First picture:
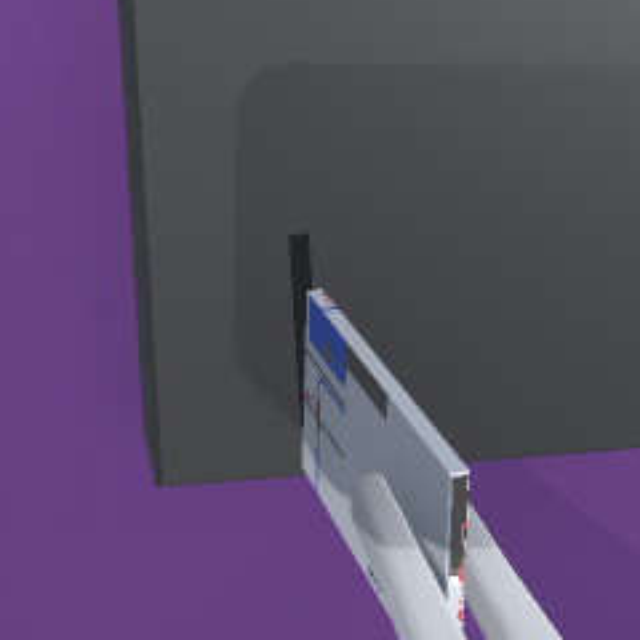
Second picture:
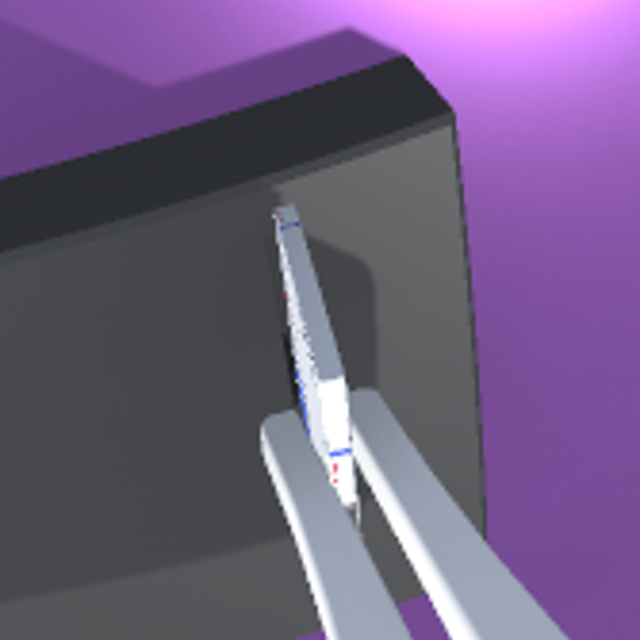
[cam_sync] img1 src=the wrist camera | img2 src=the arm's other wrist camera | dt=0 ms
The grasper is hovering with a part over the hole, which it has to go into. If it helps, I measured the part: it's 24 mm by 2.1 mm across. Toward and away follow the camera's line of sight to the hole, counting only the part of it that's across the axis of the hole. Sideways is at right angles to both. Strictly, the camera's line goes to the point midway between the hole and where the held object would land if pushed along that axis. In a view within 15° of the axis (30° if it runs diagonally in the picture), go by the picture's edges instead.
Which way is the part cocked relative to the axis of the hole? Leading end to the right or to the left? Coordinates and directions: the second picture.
right

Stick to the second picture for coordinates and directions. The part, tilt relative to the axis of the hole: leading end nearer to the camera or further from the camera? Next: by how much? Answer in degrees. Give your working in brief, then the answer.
If it were straight, the part would be seen about 41° from end-on
It's seen about 32° from end-on
Its tail end leans 41 - 32 = 9° nearer to the camera, so its leading end points further from the camera
=> 9° further

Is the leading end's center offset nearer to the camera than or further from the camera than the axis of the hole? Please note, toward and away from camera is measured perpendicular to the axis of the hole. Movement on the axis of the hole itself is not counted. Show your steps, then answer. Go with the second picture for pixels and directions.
The second picture: leading end at x=297, y=304, hole at x=292, y=322
The first picture: leading end at x=311, y=377, hole at x=304, y=328
Let g be the gap along the axis, d the offset away from the second picture's camera, and s the offset to the right in the second picture
s ≈ 1.3 mm
In the second picture it looks -1.5 mm out along the axis: 0.67 g + 0.74 d = -1.5
In the first picture it looks 5.0 mm out along the axis: 0.48 g - 0.85 d - 0.23 s = 5.0
Solving: g = 2.9 mm, d = -4.6 mm
=> nearer

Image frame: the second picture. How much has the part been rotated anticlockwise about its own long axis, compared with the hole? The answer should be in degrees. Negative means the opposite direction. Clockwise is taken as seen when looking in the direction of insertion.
-2
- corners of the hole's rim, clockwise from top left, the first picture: x=288, y=234, x=309, y=233, x=321, y=423, x=300, y=425
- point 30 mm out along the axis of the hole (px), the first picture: x=388, y=468
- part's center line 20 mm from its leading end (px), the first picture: x=391, y=495
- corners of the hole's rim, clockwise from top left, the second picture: x=264, y=239, x=289, y=230, x=317, y=398, x=294, y=405
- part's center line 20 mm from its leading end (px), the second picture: x=325, y=412
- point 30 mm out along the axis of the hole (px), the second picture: x=385, y=509
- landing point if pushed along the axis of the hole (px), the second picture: x=289, y=288
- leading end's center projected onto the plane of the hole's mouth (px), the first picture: x=305, y=366

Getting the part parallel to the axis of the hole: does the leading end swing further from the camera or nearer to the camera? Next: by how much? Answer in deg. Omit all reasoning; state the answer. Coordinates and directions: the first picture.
11° further

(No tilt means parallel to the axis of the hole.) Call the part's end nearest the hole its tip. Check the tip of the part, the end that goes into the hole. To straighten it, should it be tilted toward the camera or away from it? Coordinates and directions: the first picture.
Away from it
